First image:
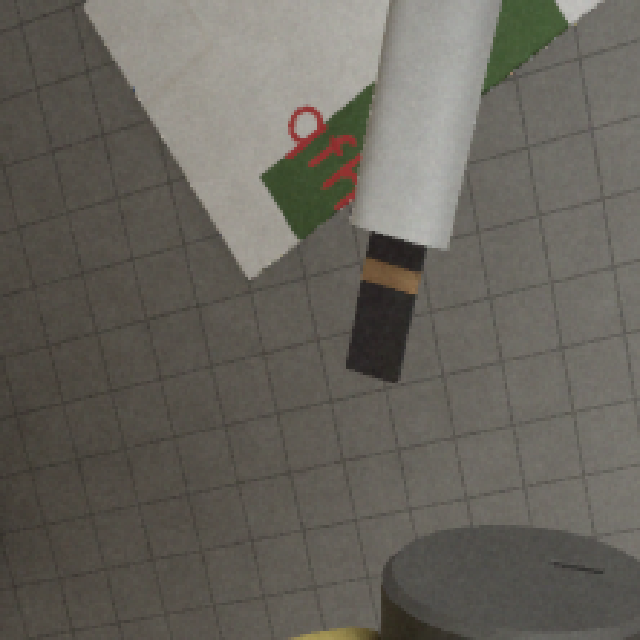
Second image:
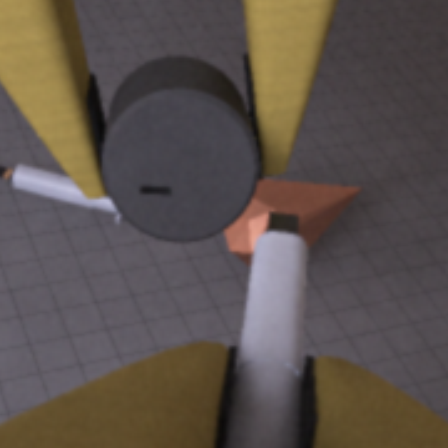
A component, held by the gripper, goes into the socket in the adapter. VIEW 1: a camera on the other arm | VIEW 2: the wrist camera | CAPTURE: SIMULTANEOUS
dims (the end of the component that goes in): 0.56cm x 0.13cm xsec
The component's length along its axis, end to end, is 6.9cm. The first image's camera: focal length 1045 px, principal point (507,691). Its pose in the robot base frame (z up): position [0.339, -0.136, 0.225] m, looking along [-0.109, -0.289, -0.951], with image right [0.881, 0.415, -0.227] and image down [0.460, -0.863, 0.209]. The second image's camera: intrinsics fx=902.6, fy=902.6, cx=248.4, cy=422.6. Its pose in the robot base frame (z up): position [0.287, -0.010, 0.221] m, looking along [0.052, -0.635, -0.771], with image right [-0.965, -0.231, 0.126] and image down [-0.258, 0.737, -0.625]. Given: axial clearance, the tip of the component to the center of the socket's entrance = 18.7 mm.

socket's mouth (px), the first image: (576,566)
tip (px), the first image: (371,375)
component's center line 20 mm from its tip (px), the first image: (413,167)
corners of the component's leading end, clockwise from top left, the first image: (344,368), (349,367), (398,382), (394,383)
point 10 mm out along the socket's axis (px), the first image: (587,480)
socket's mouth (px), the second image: (155,191)
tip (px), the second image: (283,216)
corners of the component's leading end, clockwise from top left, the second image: (269,211), (299,214), (298,221), (268,217)
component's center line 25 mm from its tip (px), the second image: (276,291)
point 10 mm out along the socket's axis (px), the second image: (155,210)
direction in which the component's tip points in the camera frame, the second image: [0.08, -0.67, 0.74]
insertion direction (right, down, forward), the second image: [-0.08, -0.58, 0.81]
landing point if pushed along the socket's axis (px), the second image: (273,178)
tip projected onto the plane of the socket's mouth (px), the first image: (368,543)
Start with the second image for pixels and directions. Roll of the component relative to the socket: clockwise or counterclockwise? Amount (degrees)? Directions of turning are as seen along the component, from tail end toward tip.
0°
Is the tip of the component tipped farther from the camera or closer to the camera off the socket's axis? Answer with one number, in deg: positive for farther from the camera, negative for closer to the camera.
-5
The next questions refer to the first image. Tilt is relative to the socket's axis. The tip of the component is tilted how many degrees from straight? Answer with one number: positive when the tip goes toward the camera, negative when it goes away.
+5°
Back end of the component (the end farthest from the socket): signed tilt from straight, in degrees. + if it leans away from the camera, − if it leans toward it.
5°
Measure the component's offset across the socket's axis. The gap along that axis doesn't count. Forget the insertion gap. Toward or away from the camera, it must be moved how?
Toward the camera
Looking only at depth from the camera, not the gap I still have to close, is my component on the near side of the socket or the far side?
It's on the far side.
